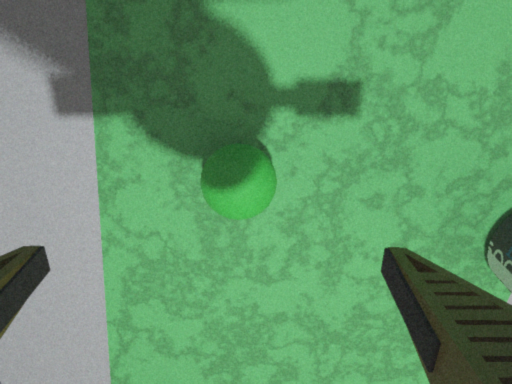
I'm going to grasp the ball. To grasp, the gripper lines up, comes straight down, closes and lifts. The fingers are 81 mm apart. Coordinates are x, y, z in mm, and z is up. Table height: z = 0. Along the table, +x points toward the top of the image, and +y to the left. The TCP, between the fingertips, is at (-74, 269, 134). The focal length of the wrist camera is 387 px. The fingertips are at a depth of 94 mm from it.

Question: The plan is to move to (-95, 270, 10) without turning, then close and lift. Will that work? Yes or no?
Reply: Yes

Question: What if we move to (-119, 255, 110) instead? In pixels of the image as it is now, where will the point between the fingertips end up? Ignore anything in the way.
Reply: (268, 325)

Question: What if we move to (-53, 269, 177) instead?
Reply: (172, 321)

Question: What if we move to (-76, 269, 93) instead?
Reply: (228, 194)

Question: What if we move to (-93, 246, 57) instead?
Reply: (286, 193)

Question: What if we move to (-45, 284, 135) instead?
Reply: (139, 147)

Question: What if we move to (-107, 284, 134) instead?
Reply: (169, 357)

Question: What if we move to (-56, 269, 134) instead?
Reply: (211, 193)

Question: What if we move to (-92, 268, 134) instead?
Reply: (221, 317)
